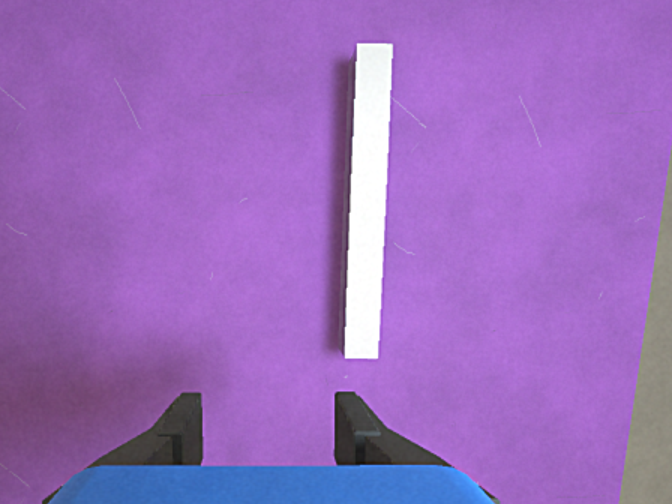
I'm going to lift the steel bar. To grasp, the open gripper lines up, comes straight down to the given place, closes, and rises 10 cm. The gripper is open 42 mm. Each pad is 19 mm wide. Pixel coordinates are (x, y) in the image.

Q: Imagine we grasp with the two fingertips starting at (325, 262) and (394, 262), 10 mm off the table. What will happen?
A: It's held firmly, and lifts cleanly.
